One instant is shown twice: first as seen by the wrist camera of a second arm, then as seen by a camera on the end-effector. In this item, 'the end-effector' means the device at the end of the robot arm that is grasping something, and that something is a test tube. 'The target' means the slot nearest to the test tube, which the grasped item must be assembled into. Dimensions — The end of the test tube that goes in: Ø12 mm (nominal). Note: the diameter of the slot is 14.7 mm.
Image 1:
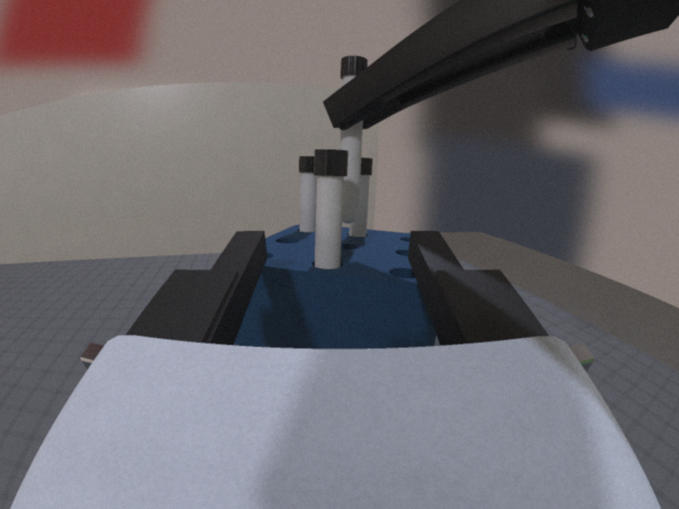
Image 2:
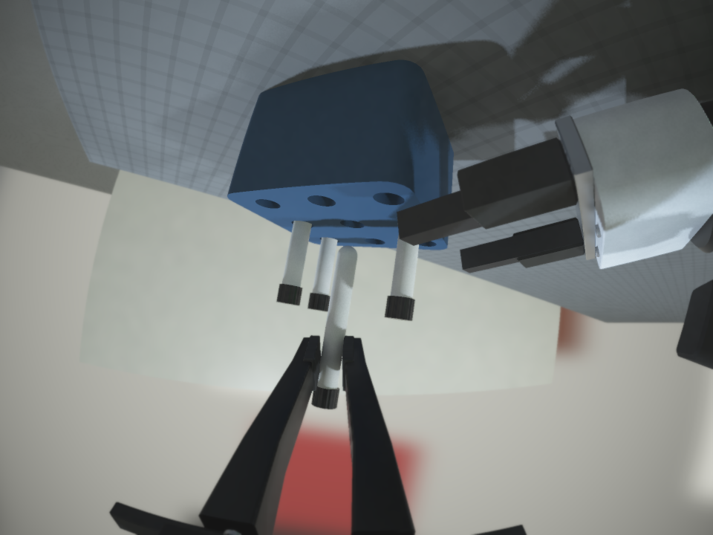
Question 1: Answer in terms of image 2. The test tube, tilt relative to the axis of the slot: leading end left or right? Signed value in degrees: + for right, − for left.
0.0

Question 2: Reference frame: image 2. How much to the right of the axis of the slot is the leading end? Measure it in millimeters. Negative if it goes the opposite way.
0.2
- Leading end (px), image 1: (347, 223)
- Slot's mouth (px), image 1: (345, 246)
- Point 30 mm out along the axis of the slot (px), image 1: (347, 194)
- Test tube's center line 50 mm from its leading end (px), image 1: (351, 134)
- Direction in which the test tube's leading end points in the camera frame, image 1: [-0.04, 0.96, 0.27]
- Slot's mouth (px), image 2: (352, 224)
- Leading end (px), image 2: (348, 246)
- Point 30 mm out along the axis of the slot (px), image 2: (344, 273)
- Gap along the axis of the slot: 13.8 mm
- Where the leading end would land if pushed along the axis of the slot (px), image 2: (352, 223)
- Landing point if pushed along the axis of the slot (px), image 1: (346, 246)
